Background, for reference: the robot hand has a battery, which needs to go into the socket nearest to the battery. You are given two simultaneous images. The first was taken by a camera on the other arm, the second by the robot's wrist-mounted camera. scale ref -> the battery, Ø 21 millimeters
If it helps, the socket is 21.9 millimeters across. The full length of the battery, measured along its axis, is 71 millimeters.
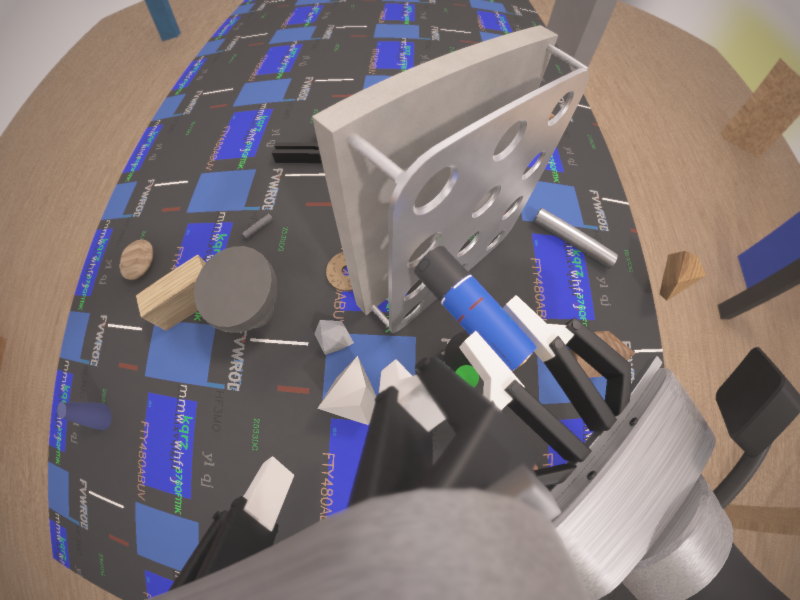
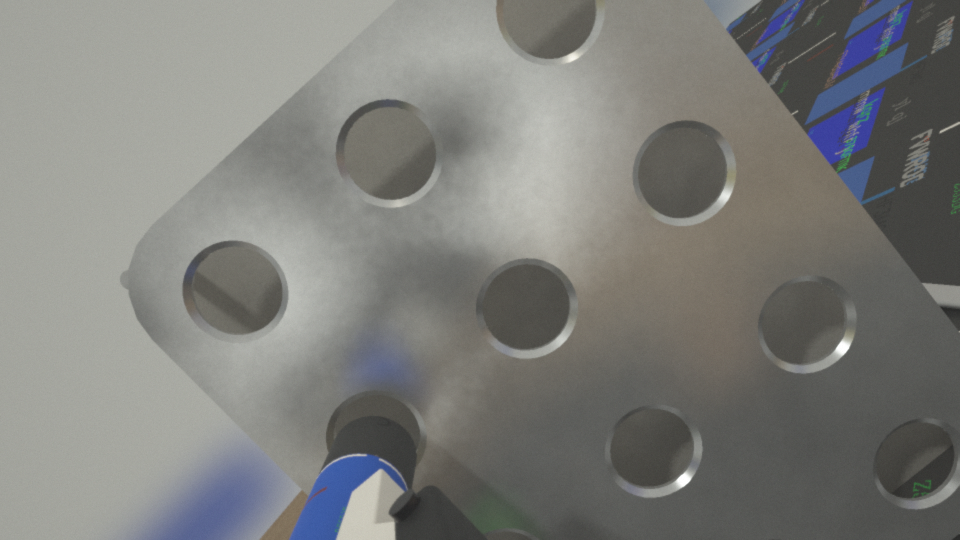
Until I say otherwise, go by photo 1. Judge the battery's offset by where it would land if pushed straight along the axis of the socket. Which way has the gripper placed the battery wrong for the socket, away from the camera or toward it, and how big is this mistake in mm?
Away from the camera, 1 mm.
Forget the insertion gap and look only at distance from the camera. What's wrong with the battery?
Too far from the camera.
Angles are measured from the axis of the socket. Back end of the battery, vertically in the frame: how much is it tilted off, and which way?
2.3°, down
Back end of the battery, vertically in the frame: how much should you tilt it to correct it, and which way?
2.3°, up
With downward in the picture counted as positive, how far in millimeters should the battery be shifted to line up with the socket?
-2 mm
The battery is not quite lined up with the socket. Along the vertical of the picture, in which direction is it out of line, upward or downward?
Downward
